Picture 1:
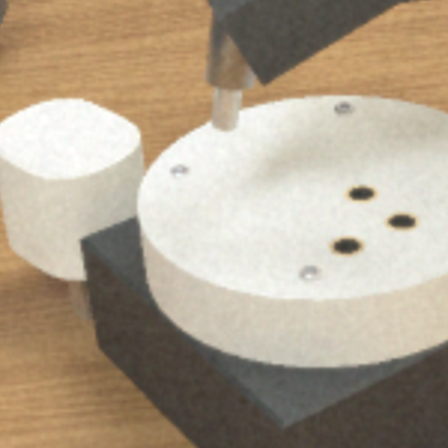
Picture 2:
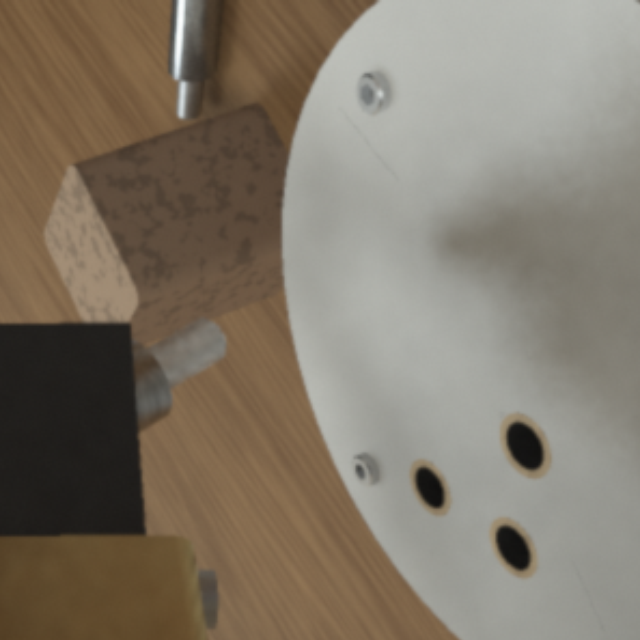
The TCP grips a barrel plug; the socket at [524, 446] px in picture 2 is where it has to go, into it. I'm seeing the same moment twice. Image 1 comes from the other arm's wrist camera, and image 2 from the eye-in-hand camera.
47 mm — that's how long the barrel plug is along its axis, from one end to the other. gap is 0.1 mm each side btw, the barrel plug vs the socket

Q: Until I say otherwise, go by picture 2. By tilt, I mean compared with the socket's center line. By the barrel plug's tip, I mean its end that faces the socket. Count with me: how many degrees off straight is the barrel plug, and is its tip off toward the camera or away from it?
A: 6 degrees, away from the camera.

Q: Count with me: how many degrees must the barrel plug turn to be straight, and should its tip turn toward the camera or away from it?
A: 6 degrees, toward the camera.

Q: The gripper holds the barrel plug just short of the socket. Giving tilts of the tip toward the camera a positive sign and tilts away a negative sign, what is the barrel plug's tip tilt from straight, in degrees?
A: -6°

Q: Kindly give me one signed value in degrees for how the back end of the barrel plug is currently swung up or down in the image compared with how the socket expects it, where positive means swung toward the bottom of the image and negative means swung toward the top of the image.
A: +9°

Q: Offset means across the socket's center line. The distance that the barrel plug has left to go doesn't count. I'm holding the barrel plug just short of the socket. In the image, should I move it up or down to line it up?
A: down

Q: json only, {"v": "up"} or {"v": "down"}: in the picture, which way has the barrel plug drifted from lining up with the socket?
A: {"v": "up"}

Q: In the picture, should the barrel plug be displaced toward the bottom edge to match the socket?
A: Yes

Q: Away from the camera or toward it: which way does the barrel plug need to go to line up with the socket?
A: toward

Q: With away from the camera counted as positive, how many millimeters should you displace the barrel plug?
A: -14.8 mm

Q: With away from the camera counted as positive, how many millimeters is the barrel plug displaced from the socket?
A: 14.8 mm
